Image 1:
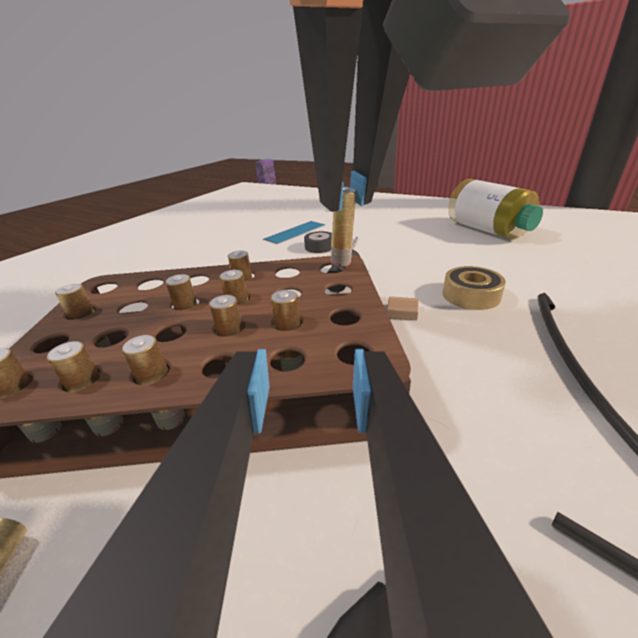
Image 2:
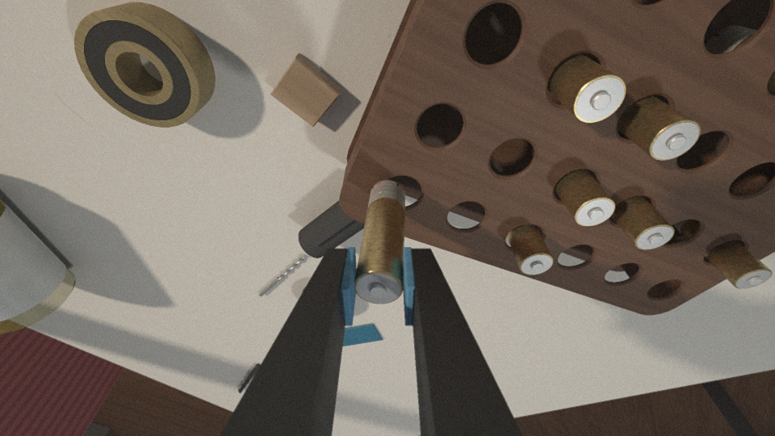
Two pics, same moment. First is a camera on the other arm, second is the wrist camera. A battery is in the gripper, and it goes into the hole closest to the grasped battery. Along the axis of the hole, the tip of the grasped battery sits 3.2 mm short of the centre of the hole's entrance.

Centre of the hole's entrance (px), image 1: (332, 267)
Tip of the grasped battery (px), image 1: (340, 262)
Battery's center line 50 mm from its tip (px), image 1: (345, 190)
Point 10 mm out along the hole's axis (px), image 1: (331, 254)
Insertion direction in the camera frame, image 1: [0.06, 0.83, 0.55]
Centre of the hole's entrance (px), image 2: (401, 193)
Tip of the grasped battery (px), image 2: (387, 194)
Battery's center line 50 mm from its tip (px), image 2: (378, 289)
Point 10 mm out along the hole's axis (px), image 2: (402, 208)
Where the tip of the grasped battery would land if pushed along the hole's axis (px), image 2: (387, 190)
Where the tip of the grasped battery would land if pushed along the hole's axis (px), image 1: (340, 266)
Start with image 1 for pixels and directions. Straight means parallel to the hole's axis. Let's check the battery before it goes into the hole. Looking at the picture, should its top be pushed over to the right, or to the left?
Left
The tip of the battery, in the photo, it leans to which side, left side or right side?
left
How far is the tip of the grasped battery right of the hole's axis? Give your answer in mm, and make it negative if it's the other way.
5.9
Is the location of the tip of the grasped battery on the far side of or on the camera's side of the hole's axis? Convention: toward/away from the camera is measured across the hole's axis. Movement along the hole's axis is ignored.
Far side
